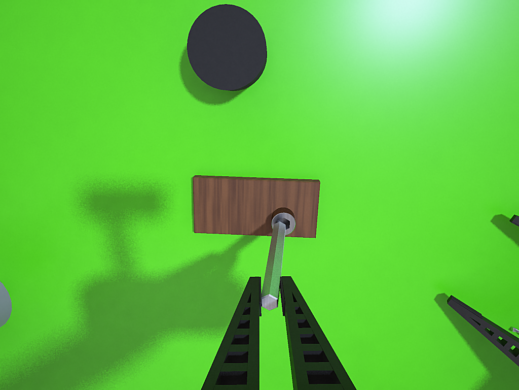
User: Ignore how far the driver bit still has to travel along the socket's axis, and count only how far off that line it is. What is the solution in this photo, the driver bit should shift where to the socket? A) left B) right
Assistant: B
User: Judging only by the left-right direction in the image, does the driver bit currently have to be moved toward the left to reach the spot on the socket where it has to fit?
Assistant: No
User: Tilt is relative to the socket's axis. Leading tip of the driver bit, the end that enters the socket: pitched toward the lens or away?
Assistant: Toward the lens
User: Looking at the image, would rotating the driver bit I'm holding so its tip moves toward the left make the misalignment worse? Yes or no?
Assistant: No
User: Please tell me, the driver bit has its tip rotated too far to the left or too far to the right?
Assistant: Too far to the right.
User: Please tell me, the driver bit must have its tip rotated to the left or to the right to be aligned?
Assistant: To the left.
